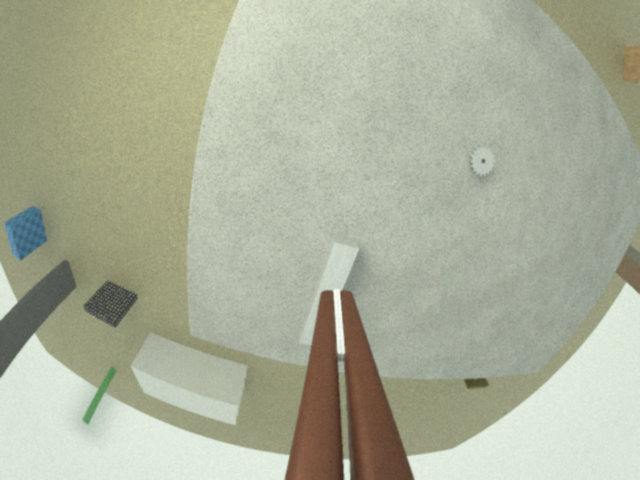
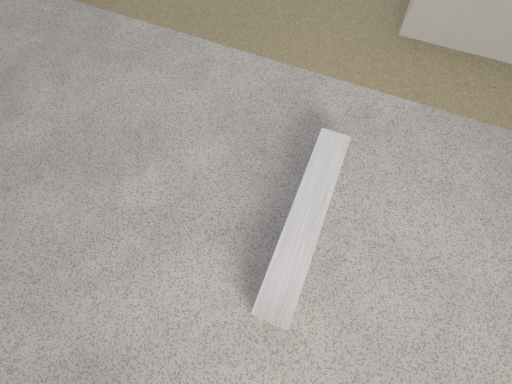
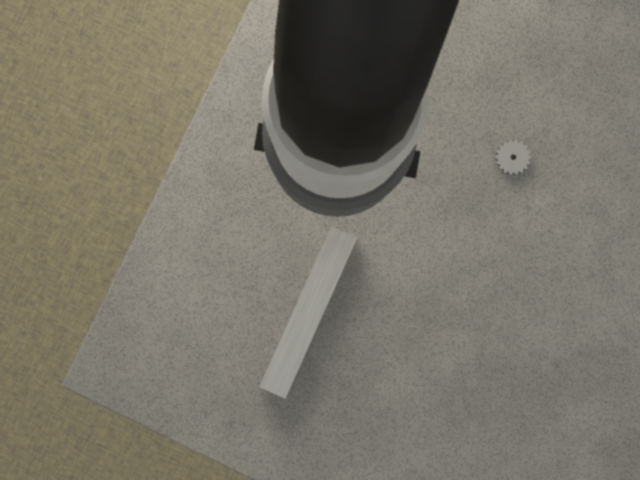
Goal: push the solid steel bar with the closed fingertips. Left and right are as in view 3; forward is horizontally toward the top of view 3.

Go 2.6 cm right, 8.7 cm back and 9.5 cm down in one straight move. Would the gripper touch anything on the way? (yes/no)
no
